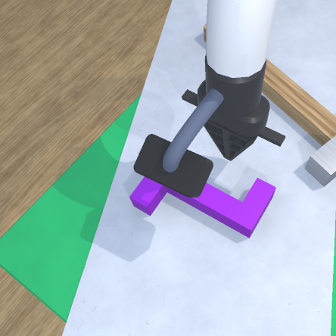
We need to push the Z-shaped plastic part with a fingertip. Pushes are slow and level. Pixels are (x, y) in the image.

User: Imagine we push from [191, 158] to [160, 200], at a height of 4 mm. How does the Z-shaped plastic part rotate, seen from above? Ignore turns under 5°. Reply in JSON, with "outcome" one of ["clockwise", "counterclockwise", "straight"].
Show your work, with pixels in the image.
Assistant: In the image, it goes mostly down.
The center of mass is at [203, 196].
The push's line passes left of the center of mass.
Pushing down, left of the center of mass, turns it counterclockwise.
Answer: {"outcome": "counterclockwise"}
